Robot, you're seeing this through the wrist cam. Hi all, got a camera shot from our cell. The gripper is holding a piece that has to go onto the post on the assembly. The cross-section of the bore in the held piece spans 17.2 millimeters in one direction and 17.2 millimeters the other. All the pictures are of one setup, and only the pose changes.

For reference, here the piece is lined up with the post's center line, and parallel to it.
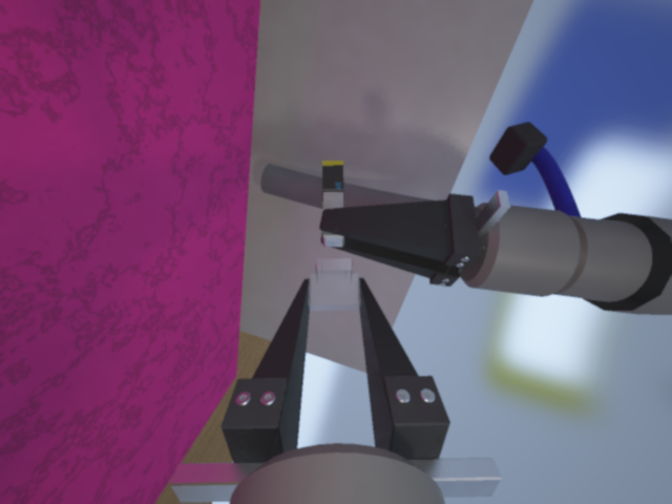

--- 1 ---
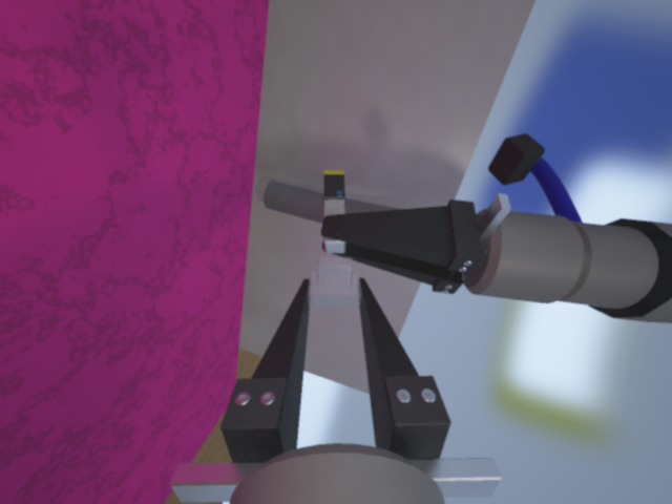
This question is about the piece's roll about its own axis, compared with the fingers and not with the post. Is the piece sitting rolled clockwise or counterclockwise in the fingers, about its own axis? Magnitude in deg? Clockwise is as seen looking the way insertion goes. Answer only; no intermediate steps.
clockwise, 2 degrees
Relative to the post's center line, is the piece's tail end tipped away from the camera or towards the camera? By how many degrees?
towards, 17 degrees
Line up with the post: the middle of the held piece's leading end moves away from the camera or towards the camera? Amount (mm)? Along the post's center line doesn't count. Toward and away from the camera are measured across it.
towards, 5.1 mm
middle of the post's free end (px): (335, 248)

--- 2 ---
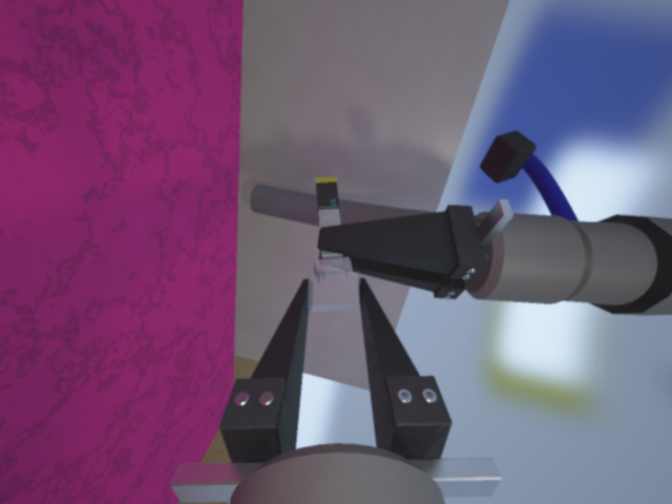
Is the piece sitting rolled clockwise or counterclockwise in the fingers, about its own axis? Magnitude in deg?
counterclockwise, 9 degrees
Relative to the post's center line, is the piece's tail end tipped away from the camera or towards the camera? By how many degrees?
away, 3 degrees
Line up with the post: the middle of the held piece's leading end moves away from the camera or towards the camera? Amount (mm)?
towards, 0.4 mm
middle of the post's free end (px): (333, 261)
